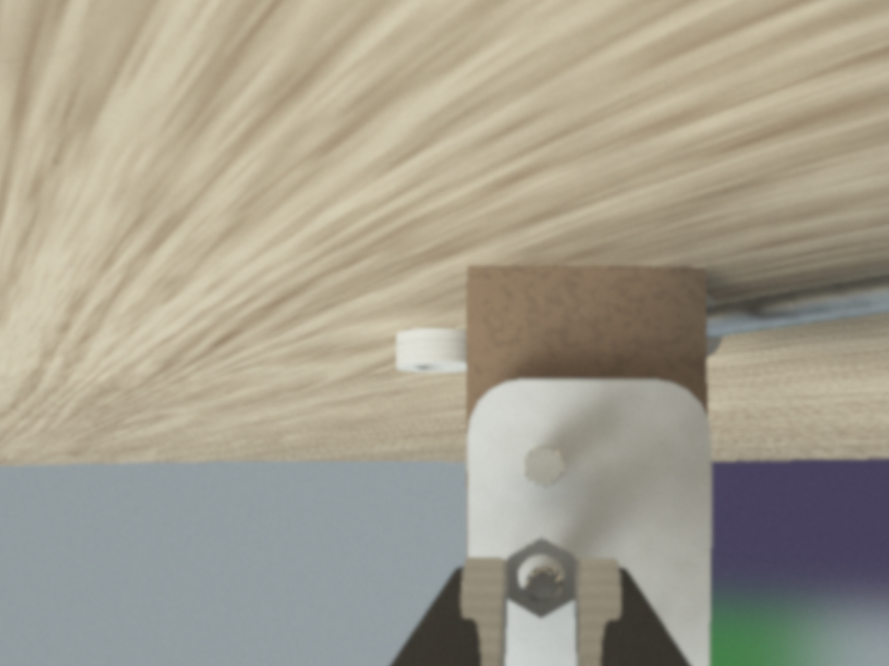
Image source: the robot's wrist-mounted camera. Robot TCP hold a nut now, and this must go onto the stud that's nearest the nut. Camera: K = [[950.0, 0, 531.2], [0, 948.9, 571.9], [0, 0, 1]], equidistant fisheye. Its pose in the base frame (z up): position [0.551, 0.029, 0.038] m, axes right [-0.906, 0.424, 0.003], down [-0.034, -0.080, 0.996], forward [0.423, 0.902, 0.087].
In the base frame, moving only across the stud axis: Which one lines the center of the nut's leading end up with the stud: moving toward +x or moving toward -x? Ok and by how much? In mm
-x, 0.3 mm
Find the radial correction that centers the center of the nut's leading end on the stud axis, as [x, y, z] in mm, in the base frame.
[-0.3, 0.1, 2.7]
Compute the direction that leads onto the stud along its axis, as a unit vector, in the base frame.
[0.41, 0.91, 0.00]
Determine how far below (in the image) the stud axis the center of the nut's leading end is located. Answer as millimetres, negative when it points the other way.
-2.7
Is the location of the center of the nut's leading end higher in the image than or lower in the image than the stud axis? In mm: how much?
Higher, 2.7 mm
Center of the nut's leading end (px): [541, 575]
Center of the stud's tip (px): [543, 593]
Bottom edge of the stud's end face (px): [543, 613]
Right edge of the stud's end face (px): [563, 593]
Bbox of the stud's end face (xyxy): [523, 573, 563, 612]
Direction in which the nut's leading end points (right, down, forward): [0.01, -0.09, 1.00]
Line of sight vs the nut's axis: 5.2°
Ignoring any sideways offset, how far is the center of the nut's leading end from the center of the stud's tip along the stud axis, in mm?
Can't tell exactly when looking along the axis: about 0 to 6 mm. A side view would settle it.
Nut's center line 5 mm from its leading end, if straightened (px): [541, 578]
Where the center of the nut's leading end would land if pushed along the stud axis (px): [541, 574]
